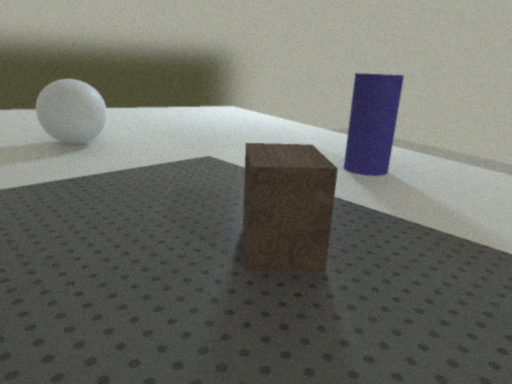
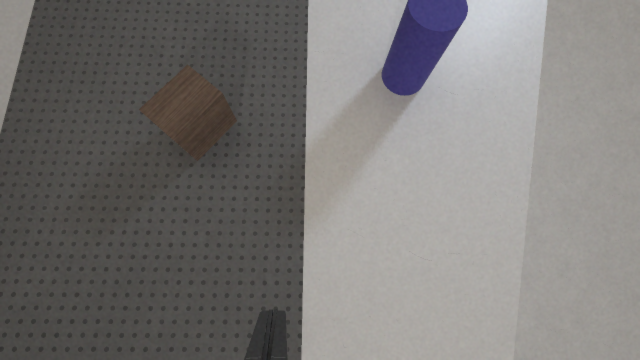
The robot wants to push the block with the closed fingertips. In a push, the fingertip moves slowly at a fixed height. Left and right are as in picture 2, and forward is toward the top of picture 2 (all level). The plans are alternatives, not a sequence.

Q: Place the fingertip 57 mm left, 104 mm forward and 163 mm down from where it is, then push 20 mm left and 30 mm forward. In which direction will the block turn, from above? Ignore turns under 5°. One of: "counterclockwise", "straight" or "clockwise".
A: counterclockwise

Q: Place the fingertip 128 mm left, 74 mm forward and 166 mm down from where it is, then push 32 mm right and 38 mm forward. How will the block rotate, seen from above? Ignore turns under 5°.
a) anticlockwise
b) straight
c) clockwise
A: b

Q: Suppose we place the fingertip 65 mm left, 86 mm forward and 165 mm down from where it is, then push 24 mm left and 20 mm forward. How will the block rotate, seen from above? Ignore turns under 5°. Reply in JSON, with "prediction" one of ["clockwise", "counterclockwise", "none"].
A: {"prediction": "clockwise"}

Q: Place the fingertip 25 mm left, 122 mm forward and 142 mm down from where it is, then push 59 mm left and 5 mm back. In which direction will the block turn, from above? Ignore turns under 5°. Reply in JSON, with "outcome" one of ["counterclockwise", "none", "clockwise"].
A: {"outcome": "clockwise"}

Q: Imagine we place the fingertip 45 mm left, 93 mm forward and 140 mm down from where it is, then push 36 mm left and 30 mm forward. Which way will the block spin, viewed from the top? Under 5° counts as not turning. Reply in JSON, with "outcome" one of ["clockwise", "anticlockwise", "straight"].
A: {"outcome": "straight"}

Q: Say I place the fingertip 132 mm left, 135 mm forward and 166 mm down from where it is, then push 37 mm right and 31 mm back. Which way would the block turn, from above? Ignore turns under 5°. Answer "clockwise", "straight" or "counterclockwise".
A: counterclockwise

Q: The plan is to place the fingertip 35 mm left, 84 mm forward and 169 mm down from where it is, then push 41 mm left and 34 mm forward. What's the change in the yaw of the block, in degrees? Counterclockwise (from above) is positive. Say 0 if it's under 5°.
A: 0

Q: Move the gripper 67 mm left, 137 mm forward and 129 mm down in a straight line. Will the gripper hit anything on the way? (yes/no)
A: yes

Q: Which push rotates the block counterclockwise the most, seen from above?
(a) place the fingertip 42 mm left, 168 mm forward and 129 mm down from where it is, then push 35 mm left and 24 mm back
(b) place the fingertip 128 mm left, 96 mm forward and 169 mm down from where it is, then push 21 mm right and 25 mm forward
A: (a)
